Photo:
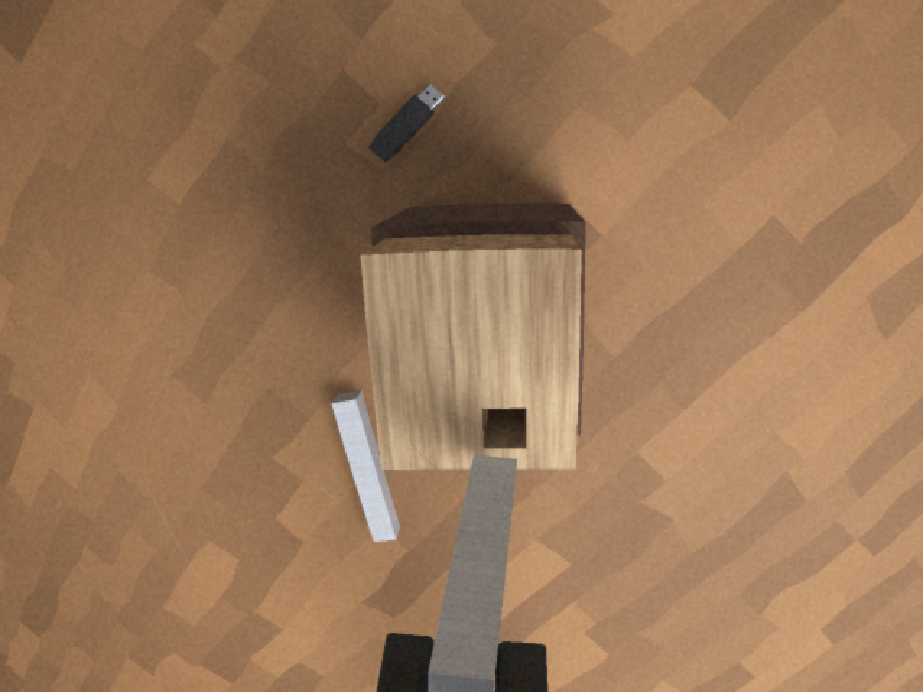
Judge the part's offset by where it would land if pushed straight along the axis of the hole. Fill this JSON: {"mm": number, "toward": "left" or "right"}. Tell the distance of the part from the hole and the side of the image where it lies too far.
{"mm": 2, "toward": "left"}
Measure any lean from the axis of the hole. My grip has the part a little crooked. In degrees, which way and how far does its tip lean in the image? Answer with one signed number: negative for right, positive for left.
-2°
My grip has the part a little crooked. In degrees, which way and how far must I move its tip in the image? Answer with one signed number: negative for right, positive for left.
2°
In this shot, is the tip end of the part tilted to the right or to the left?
It's tilted to the right.
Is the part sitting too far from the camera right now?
Yes
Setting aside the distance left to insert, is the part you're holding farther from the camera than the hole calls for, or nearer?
Farther
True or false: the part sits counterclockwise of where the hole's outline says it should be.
False.
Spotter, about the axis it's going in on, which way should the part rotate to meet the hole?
Counterclockwise
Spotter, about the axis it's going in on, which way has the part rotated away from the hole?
Clockwise
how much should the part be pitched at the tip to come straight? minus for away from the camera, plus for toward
-4°
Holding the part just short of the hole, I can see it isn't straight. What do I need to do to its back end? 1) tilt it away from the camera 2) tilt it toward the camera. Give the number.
2
